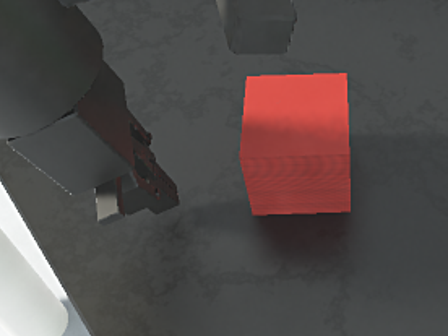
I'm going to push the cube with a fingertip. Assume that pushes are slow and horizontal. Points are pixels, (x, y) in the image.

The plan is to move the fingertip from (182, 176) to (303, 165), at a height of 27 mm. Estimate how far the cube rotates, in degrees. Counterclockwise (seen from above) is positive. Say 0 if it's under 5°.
31

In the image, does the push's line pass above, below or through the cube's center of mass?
Below it

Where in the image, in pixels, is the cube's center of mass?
(299, 144)
